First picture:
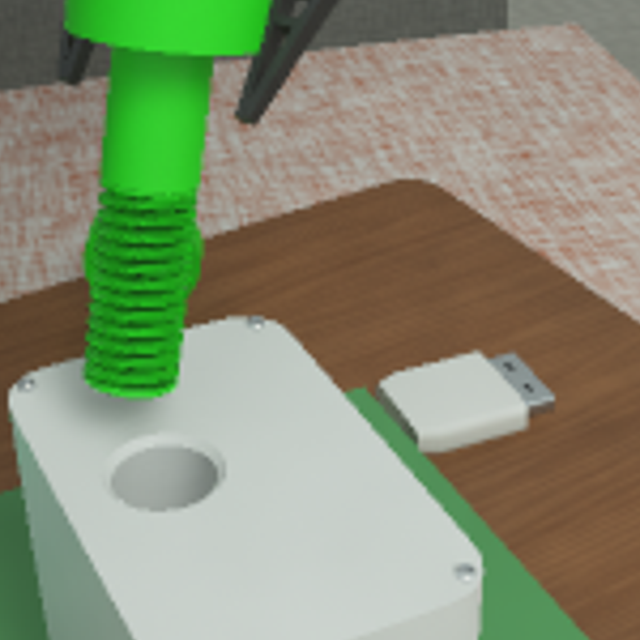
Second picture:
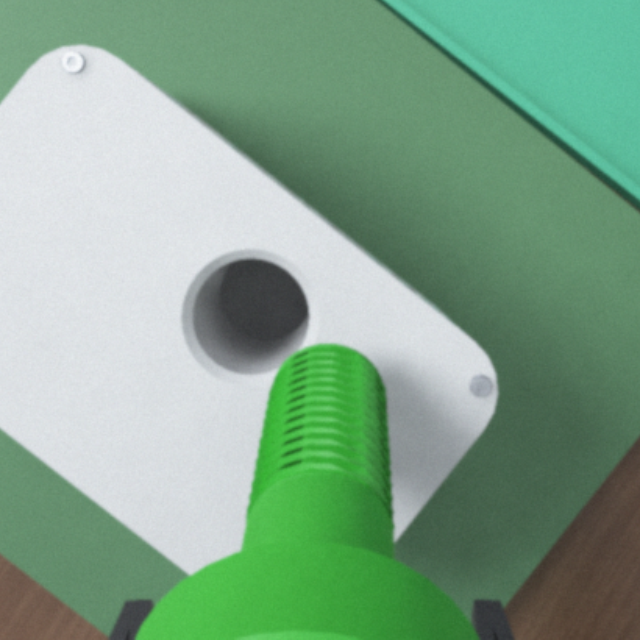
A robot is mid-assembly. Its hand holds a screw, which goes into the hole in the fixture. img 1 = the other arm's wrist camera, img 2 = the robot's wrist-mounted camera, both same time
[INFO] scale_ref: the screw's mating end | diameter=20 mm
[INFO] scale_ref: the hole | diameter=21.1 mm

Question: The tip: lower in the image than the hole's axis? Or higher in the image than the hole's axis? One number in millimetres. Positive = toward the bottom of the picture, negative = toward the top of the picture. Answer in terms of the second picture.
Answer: +11.9

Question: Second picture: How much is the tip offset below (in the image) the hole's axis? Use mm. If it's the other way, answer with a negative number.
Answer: +11.9

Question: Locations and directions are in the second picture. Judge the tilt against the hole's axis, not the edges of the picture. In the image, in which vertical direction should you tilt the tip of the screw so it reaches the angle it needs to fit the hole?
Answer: Down

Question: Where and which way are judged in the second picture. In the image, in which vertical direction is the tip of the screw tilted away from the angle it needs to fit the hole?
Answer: Up

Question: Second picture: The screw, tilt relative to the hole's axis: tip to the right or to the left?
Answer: right

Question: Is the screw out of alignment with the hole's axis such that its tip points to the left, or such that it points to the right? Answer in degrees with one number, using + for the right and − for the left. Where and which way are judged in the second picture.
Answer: +2

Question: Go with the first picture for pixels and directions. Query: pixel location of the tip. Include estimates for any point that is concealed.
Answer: (130, 381)

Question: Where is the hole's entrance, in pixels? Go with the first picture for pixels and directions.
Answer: (163, 471)

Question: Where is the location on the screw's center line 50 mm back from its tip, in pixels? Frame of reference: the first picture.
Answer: (154, 138)

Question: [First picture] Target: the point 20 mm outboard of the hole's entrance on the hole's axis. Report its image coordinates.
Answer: (155, 387)

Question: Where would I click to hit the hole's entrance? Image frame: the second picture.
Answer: (250, 317)

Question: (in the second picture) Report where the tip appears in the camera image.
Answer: (328, 394)

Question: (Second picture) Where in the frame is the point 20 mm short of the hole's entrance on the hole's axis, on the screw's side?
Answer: (241, 331)

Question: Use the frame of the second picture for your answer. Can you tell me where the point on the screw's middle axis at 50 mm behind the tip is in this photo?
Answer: (316, 578)

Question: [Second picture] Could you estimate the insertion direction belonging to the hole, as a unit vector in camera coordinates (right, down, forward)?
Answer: [-0.03, -0.01, 1.00]

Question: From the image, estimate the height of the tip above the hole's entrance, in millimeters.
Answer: 9.9 mm

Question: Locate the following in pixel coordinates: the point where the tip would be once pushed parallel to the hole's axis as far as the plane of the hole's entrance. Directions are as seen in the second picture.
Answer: (328, 383)

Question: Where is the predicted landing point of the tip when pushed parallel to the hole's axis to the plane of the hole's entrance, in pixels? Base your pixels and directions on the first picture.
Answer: (134, 420)
